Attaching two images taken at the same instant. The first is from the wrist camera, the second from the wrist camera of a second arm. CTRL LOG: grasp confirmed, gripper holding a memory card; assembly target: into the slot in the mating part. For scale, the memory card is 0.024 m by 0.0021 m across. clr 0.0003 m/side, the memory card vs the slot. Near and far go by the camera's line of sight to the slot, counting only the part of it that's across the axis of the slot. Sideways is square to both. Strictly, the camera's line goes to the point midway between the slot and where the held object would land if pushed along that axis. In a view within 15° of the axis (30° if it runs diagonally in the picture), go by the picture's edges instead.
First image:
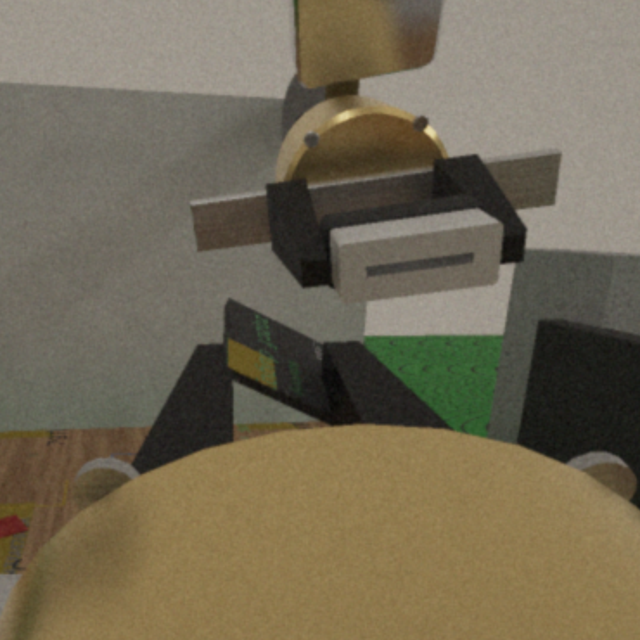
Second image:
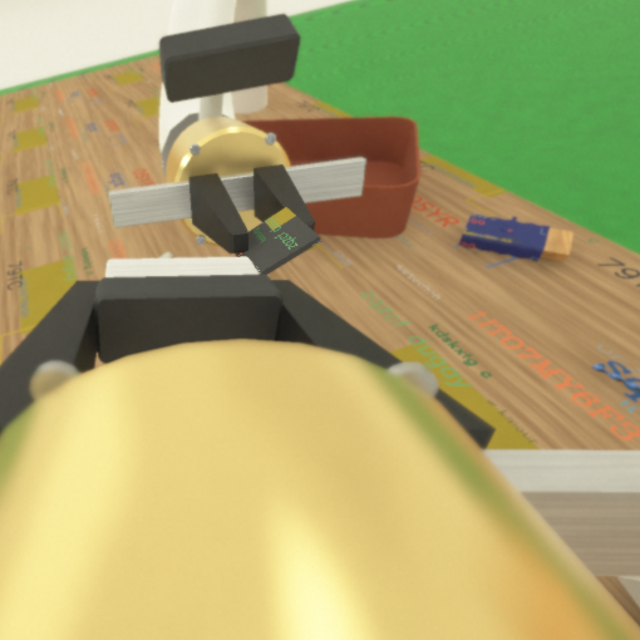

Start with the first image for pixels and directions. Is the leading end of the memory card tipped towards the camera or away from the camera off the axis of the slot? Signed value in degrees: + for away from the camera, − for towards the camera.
+0.7
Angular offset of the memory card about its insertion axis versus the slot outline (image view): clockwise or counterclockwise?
clockwise
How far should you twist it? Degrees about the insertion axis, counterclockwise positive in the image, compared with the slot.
+35.3
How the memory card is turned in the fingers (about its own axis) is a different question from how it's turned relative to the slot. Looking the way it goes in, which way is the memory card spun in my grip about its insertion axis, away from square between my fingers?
Clockwise
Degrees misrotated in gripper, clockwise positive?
+28.7°
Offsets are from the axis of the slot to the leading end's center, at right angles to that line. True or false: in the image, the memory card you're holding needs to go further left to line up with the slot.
False
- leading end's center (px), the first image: (277, 326)
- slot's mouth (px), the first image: (419, 265)
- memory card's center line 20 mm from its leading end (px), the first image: (284, 368)
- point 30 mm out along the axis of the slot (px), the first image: (463, 313)
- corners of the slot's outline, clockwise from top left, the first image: (366, 266), (474, 252), (473, 263), (366, 277)
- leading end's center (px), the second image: (284, 260)
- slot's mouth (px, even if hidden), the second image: (177, 284)
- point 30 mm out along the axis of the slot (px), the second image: (169, 245)
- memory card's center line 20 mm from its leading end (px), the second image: (267, 238)
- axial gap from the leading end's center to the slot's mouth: 20.0 mm
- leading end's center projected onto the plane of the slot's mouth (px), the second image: (308, 288)
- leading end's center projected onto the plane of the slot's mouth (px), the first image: (271, 293)
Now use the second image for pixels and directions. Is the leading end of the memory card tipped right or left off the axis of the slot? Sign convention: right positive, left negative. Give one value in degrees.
-0.5
